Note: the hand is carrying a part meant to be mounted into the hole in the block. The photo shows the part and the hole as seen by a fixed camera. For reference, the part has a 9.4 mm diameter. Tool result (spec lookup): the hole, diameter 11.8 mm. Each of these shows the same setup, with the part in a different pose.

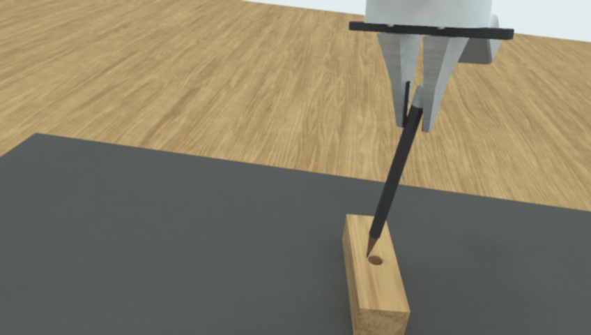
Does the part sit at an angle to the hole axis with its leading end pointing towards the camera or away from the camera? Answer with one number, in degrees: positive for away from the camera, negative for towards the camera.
-3

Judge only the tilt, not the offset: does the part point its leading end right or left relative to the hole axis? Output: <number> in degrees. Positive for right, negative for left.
-6

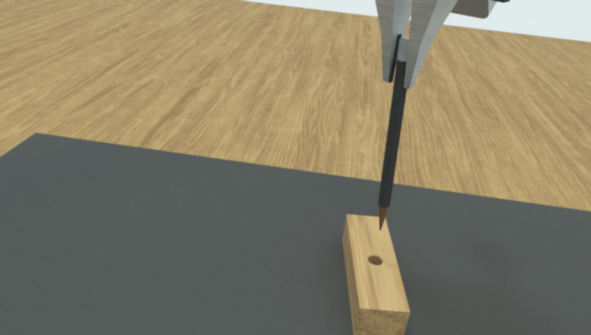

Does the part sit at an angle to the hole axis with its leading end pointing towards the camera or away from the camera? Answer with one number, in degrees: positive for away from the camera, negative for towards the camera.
-2

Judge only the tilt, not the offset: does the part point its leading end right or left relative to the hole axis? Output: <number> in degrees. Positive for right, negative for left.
4

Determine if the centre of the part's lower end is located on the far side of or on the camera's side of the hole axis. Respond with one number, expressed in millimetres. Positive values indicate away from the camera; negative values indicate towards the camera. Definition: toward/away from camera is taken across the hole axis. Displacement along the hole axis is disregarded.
-2

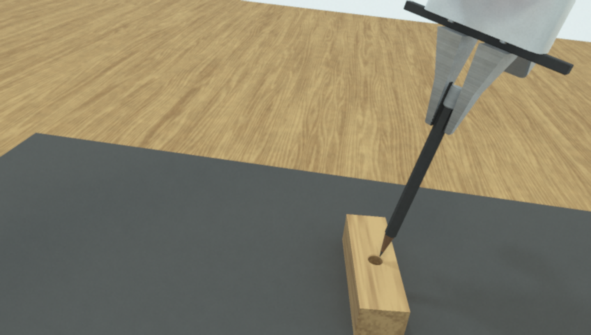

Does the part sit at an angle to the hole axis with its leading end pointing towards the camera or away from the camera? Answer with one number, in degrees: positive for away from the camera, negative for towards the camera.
-3

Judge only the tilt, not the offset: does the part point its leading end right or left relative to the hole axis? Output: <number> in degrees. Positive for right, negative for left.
-10

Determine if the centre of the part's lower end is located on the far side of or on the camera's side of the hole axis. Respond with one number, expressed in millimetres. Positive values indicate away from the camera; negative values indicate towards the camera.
-2
